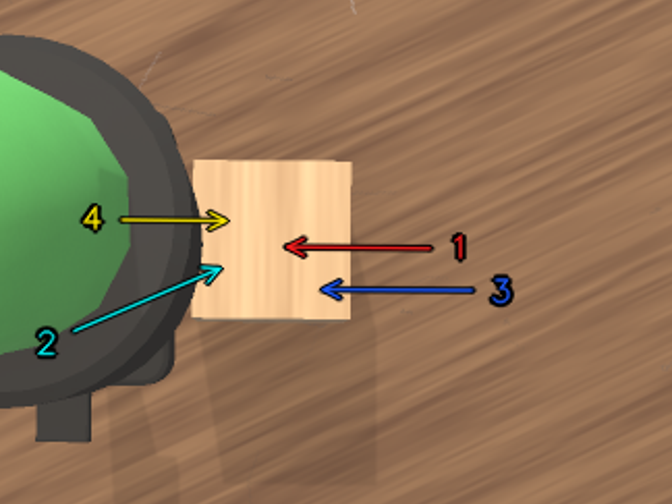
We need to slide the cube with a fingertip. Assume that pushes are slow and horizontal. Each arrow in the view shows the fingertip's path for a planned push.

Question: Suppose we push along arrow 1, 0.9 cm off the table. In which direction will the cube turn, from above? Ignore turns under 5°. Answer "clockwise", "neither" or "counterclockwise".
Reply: neither
